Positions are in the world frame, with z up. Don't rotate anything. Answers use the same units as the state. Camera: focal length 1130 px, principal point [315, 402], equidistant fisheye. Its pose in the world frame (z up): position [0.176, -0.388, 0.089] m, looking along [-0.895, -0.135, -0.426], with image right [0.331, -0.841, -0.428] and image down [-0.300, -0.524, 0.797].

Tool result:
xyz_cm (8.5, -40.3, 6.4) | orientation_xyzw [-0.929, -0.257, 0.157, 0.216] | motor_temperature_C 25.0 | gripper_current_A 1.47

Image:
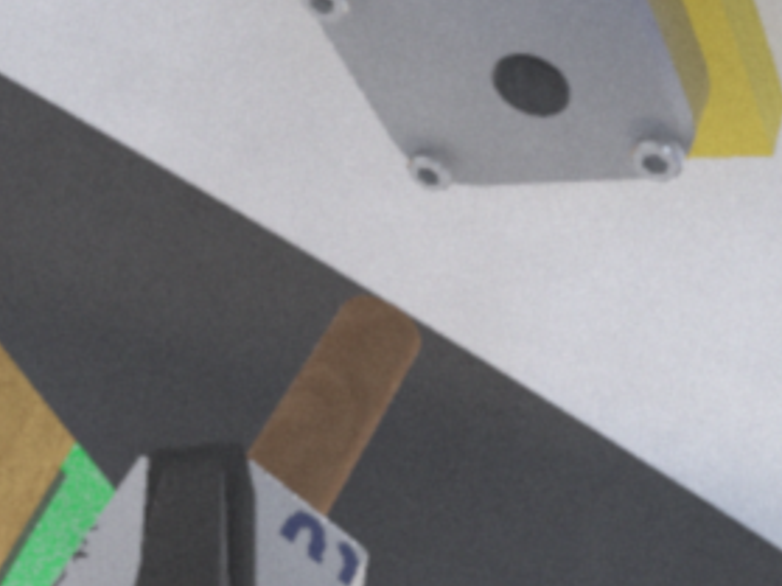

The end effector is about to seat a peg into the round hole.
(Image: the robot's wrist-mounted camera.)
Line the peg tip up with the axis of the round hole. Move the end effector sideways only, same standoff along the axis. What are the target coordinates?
(8.6, -40.5, 6.4)

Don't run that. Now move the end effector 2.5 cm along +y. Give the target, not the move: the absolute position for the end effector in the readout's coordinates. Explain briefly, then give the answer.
Now at (8.5, -40.3, 6.4)
Move by (0.0, 2.5, 0.0)
x: 8.5 + 0.0 = 8.5
y: -40.3 + 2.5 = -37.8
z: 6.4 + 0.0 = 6.4
Final answer: (8.5, -37.8, 6.4)
